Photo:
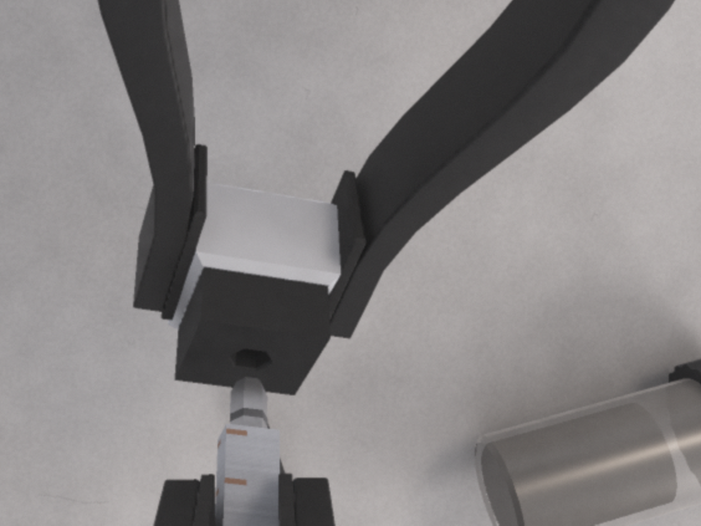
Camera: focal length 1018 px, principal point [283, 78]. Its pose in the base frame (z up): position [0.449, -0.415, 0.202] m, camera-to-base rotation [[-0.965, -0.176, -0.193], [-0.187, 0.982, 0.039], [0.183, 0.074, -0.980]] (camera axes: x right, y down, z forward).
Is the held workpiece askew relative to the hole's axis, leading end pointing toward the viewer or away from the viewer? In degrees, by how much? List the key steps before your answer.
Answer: If it were straight, the held workpiece would be seen about 63° from end-on
It's seen about 63° from end-on
Its tail end leans 63 - 63 = 0°
Final answer: 0°
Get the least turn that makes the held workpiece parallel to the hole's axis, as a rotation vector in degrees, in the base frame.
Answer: [0, 0, 0]
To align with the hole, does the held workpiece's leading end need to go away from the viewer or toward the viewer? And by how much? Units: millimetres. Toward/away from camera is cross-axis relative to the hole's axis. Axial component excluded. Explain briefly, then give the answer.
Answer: Leading end at [249, 383], hole at [250, 360]
Gap along the axis ≈ 3.6 mm
Pushed straight in, it lands at [249, 359]
Its miss has a component of 0.0 px toward the viewer
Scale that way ≈ 3.38 px/mm
Offset = 0.0 / 3.38 = 0.0 mm
Final answer: 0.0 mm
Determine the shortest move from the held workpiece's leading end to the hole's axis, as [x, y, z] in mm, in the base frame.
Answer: [-0.1, 0.0, 0.0]
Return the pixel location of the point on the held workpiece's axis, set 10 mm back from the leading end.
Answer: [248, 450]
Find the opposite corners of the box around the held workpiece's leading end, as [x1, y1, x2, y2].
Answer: [237, 377, 261, 388]
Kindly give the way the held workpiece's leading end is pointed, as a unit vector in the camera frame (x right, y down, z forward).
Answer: [-0.01, -0.72, 0.69]
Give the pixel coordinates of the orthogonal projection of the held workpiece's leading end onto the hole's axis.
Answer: [249, 383]
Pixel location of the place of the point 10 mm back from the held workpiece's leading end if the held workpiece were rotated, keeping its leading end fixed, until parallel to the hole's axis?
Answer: [248, 450]
